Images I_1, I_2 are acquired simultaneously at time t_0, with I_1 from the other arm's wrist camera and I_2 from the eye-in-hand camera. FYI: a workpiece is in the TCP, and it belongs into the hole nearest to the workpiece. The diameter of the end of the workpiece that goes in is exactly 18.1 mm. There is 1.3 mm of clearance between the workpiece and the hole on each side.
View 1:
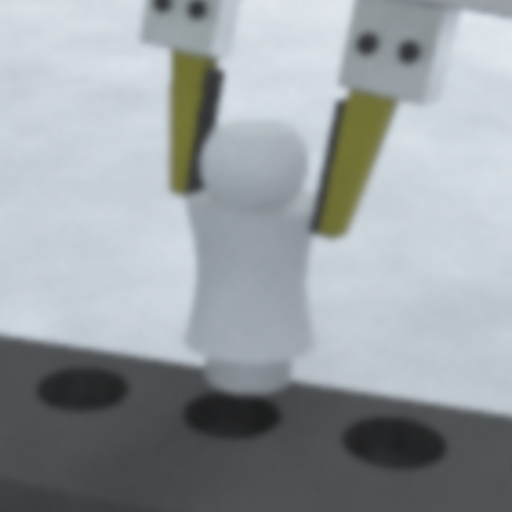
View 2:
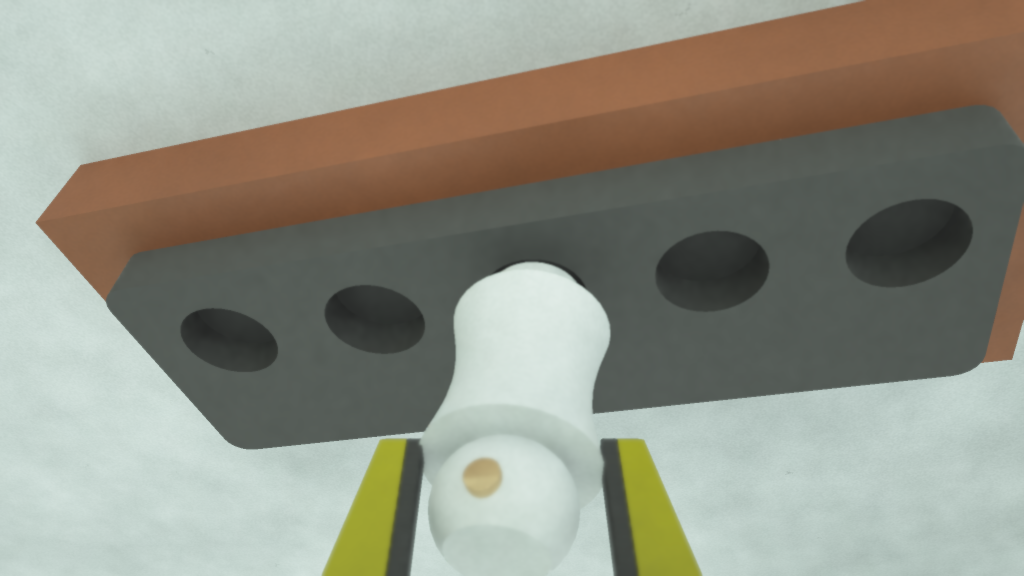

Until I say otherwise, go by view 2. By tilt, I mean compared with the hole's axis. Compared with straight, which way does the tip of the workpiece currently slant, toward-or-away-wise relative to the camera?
Away from the camera

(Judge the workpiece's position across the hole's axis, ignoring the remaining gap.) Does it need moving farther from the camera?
Yes.

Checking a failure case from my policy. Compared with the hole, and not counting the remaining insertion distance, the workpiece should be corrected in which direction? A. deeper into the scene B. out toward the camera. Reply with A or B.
A

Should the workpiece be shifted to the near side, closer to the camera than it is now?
No

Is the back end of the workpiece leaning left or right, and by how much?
Left, 3.7°

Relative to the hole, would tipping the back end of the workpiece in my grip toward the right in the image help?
Yes

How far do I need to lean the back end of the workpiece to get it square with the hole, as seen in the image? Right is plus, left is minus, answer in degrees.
3.7°
